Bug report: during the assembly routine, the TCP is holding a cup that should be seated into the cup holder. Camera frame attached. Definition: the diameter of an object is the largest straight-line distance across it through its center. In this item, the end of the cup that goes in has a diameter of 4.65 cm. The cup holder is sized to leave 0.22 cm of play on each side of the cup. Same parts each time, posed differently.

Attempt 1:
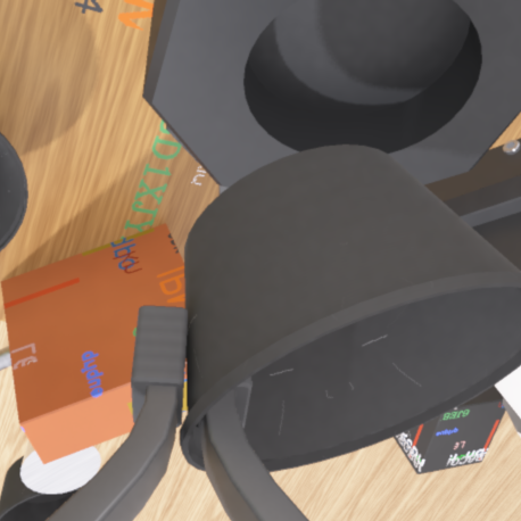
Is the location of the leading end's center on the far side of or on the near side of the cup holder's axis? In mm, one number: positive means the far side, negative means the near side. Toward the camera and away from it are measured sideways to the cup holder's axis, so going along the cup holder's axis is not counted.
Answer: 3.7

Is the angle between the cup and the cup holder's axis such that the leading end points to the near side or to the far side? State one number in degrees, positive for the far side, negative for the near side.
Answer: -6
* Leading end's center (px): (295, 226)
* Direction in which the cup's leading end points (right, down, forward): [-0.29, -0.82, 0.50]

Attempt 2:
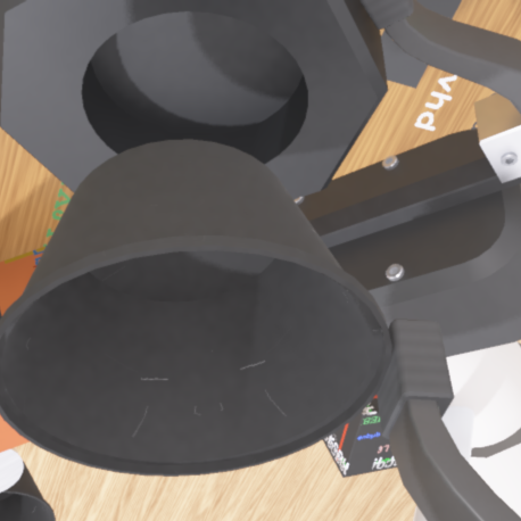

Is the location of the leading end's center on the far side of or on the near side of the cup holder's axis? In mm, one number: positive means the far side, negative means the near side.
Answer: 3.4

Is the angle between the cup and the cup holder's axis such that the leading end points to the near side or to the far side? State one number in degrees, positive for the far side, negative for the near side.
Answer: 9
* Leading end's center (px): (179, 229)
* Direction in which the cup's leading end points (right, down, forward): [-0.07, -0.75, 0.66]

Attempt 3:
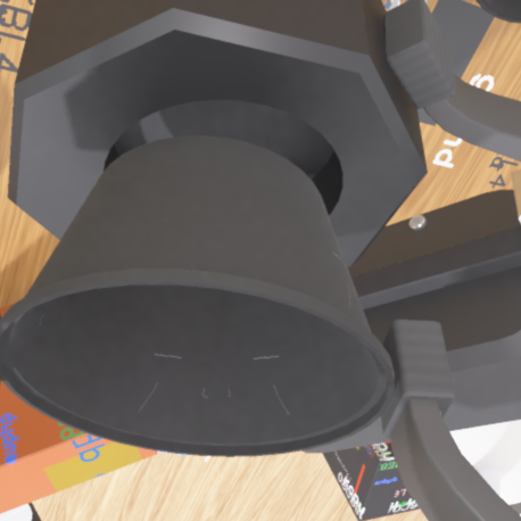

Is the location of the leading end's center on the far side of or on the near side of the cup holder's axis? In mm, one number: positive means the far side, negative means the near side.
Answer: -3.7

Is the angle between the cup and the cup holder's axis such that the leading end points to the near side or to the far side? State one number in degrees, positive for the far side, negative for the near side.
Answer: 0
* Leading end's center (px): (208, 216)
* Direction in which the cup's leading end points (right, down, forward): [0.09, -0.84, 0.54]

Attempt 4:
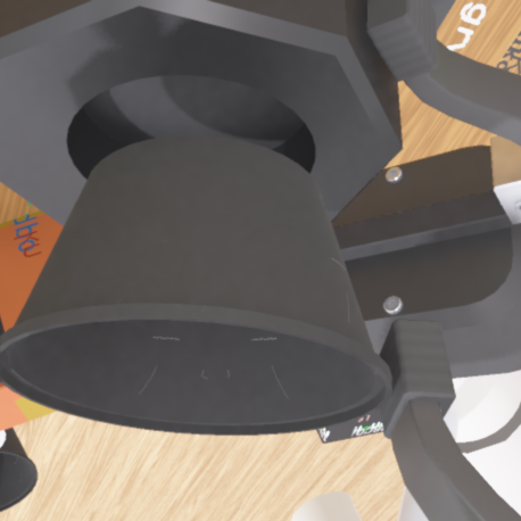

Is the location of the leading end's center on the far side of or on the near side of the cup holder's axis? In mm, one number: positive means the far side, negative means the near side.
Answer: -1.6

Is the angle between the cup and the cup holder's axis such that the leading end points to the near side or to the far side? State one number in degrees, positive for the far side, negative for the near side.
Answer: 0
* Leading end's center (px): (203, 205)
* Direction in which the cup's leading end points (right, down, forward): [0.06, -0.91, 0.42]

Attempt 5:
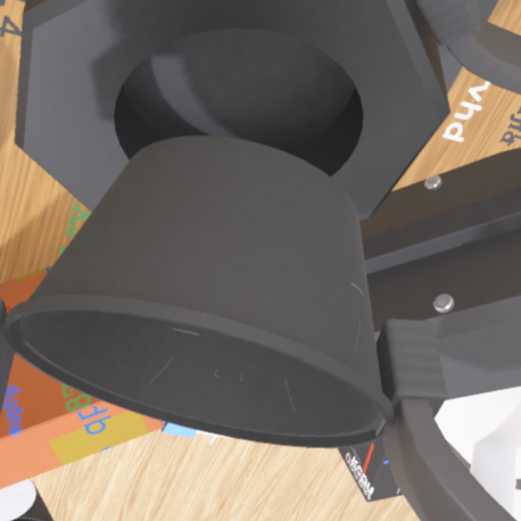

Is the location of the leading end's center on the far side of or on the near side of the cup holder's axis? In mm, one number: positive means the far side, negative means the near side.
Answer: 2.9

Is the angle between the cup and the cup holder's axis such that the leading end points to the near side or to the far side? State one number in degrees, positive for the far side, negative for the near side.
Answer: -9
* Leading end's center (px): (239, 207)
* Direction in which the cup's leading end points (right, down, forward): [0.24, -0.89, 0.39]

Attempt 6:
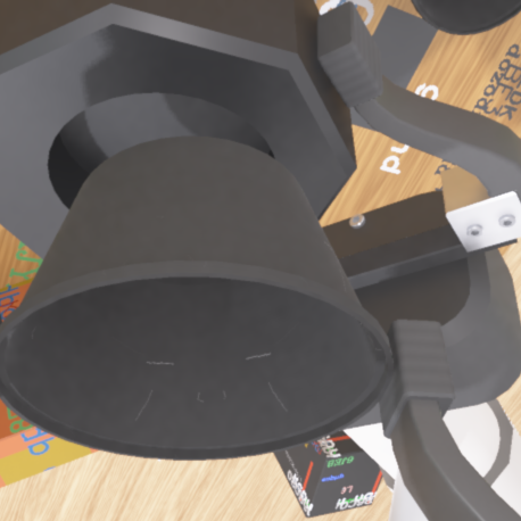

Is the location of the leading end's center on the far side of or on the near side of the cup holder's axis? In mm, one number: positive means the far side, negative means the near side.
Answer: -7.1

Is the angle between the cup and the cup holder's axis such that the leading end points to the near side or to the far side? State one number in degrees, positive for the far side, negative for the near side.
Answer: 1
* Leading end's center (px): (191, 219)
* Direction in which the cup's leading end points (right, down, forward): [0.00, -0.82, 0.58]

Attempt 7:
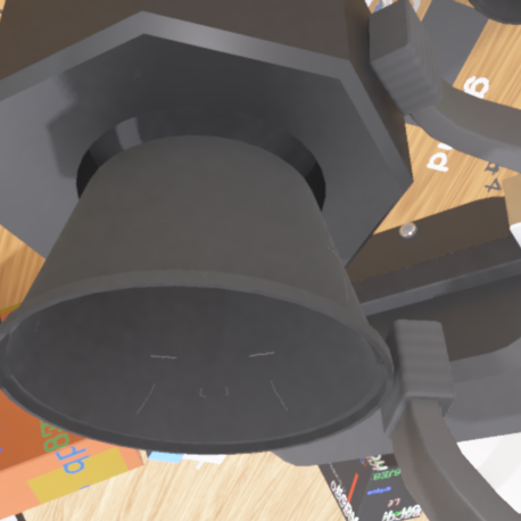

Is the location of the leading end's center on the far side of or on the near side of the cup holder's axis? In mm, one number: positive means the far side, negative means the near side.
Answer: 0.0

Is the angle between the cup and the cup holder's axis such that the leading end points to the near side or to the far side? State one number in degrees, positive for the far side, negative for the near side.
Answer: 0
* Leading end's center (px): (199, 216)
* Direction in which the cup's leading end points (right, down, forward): [0.04, -0.84, 0.54]

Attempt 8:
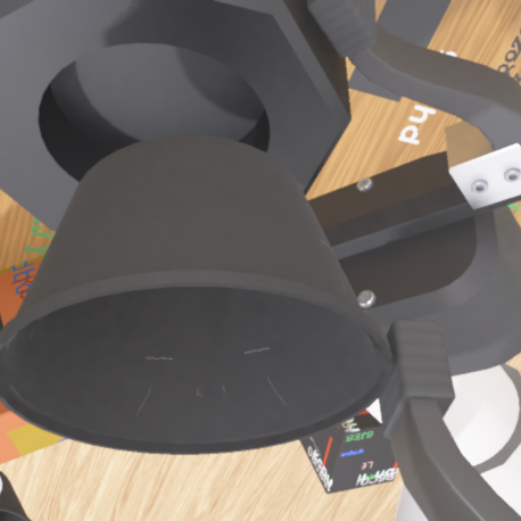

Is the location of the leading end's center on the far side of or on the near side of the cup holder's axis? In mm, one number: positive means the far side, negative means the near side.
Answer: -2.5
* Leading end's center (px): (188, 215)
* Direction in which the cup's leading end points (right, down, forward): [-0.02, -0.84, 0.54]
